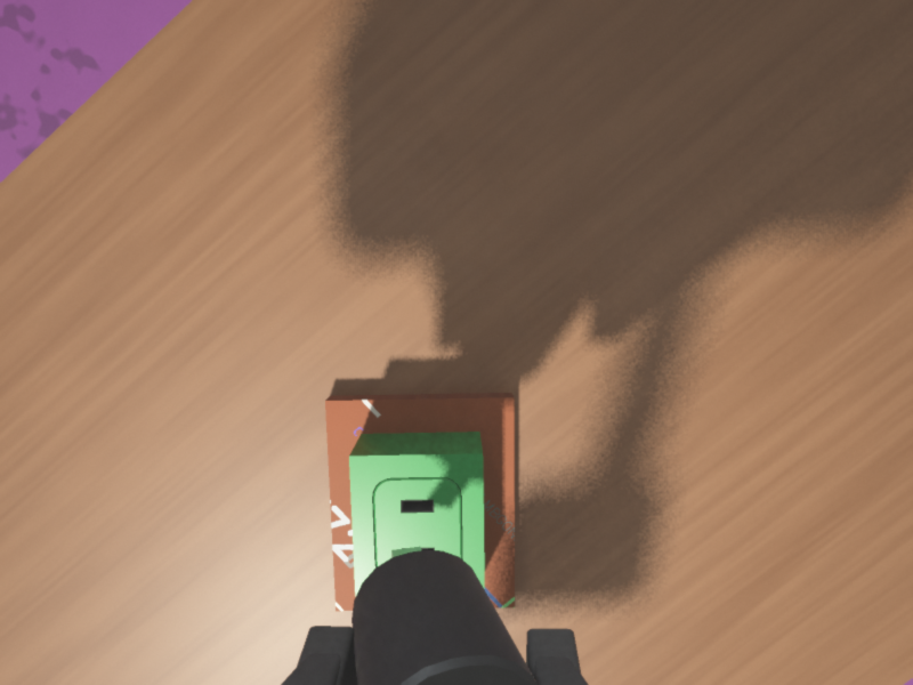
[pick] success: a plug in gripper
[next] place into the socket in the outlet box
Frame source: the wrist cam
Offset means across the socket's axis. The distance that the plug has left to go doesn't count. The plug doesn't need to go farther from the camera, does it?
No, it doesn't.
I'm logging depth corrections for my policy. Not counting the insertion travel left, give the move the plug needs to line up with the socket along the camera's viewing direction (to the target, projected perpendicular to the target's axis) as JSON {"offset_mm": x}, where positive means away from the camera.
{"offset_mm": -2.3}
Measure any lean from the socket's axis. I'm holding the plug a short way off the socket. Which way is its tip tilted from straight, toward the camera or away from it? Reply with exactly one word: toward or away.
away
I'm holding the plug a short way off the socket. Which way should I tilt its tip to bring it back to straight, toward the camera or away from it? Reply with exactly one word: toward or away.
toward
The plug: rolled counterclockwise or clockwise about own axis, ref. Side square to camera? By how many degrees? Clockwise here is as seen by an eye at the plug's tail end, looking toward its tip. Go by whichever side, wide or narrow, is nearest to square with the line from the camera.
Clockwise, 15 deg
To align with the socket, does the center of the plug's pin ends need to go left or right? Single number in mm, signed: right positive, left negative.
1.0
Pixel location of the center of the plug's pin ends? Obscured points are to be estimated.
(406, 578)
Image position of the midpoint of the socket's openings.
(418, 530)
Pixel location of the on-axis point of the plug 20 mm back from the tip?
(423, 630)
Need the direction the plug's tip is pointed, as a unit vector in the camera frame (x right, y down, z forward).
[-0.24, -0.10, 0.97]
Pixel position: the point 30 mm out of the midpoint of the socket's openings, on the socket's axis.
(408, 598)
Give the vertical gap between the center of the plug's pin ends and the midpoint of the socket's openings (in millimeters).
18.9 mm
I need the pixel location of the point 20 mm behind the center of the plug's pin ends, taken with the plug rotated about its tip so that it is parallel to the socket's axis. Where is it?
(397, 635)
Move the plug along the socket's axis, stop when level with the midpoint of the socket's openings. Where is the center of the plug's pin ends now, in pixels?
(412, 538)
